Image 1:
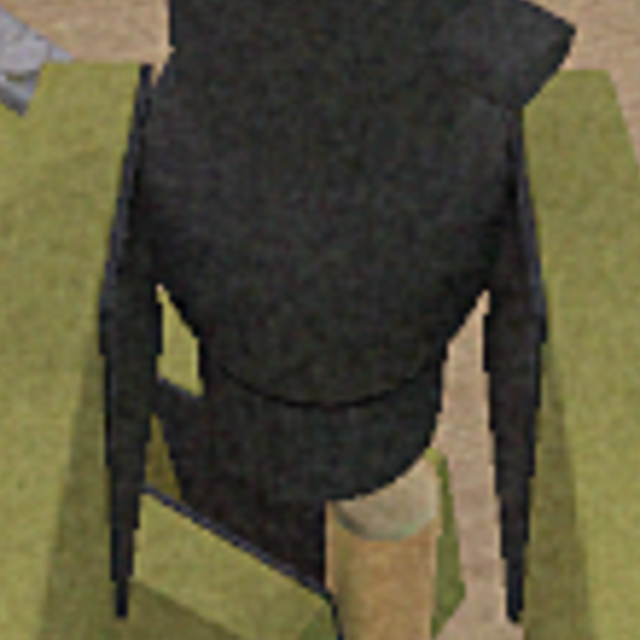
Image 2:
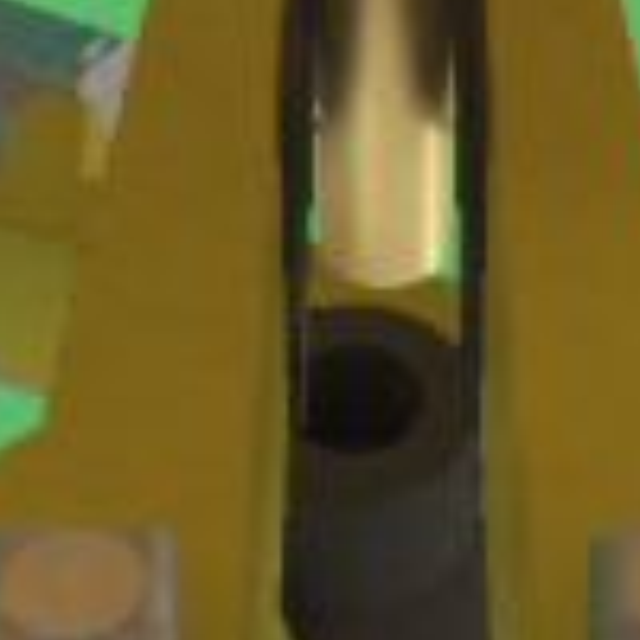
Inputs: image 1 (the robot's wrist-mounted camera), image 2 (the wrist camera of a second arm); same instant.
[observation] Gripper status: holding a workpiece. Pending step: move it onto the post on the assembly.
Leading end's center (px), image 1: x=321, y=399
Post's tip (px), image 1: x=383, y=485
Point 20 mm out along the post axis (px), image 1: x=388, y=318
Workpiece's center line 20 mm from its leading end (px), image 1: x=324, y=214
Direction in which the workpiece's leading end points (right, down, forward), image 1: [-0.02, 0.62, 0.79]
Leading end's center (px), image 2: x=354, y=397
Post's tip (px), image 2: x=384, y=245
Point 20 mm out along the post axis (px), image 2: x=384, y=451
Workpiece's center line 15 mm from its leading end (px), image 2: x=356, y=537
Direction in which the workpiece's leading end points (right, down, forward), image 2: [0.00, -0.76, -0.65]
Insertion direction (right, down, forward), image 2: [0.00, -0.77, -0.63]
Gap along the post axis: 9.7 mm
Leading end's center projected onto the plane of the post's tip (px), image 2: x=353, y=292
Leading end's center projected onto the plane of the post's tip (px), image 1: x=322, y=475
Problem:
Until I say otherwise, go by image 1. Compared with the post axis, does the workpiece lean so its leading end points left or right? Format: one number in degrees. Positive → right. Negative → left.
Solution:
-1.0
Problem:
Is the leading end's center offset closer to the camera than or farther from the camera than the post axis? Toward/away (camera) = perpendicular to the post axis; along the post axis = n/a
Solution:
Farther
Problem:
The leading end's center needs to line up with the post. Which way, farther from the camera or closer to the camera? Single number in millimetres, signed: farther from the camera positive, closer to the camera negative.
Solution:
-0.7
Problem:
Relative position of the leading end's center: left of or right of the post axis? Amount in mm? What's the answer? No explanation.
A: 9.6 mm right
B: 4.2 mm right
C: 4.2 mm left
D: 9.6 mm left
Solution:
C
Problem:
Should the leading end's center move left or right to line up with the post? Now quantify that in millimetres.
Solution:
4.2 mm right
